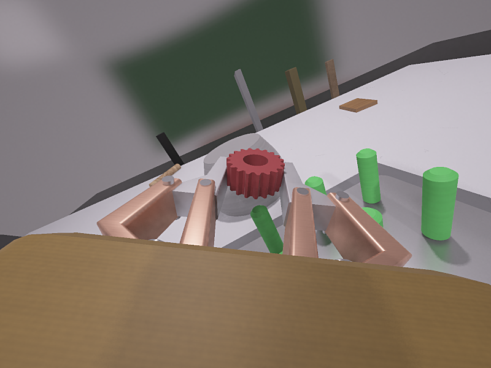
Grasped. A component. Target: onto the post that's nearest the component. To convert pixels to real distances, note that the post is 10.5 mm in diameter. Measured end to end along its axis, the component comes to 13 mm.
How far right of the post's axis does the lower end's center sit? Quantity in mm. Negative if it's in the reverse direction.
4.6
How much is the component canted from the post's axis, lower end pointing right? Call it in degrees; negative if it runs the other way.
-24
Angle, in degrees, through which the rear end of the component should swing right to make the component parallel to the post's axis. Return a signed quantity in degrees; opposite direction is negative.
-24
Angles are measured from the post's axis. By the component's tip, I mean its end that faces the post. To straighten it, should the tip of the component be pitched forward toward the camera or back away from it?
The tip should be pitched forward toward the camera.
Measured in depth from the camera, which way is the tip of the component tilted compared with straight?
Away from the camera
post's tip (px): (257, 209)
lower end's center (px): (253, 182)
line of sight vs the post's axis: 54°
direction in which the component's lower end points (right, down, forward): [-0.05, 0.85, 0.53]
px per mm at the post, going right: 1.7
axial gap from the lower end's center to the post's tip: 17.7 mm
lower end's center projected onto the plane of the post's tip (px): (265, 207)
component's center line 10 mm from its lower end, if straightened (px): (246, 166)
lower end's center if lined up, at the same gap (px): (245, 184)
